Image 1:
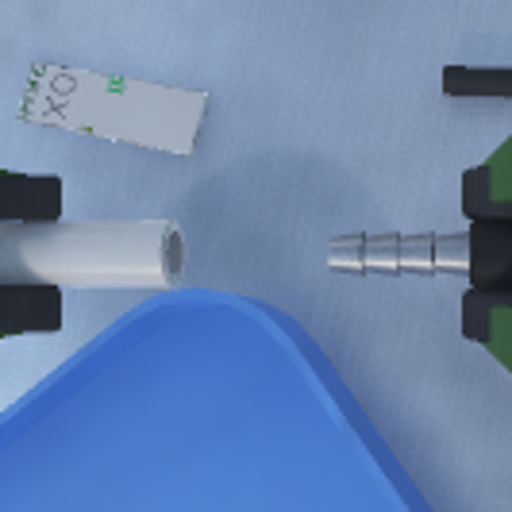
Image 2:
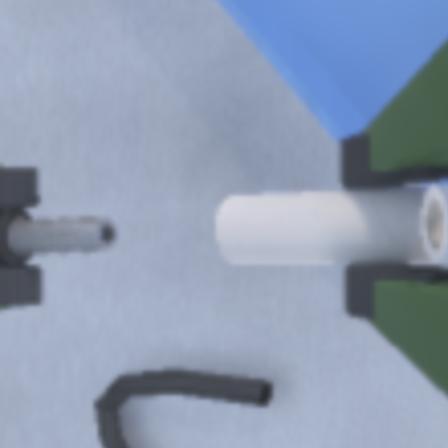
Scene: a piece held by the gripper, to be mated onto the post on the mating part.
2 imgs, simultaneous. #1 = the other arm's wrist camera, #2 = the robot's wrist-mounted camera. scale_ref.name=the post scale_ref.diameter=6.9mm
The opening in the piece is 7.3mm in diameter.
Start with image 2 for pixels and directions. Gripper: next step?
It's lined up and straight, so push it straight on.
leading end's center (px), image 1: (174, 253)
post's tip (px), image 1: (331, 254)
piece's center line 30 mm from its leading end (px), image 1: (16, 253)
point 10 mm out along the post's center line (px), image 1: (269, 254)
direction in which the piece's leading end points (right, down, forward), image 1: [0.97, 0.00, -0.23]
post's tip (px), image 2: (107, 233)
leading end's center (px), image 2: (233, 230)
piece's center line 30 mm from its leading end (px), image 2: (409, 224)
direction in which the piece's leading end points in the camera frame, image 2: [-0.83, 0.02, 0.56]
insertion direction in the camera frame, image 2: [-0.83, 0.02, 0.56]
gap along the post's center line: 25.9 mm
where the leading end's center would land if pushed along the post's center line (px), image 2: (107, 234)
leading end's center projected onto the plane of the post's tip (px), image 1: (331, 253)

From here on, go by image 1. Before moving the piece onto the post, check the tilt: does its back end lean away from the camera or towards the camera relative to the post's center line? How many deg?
0 deg
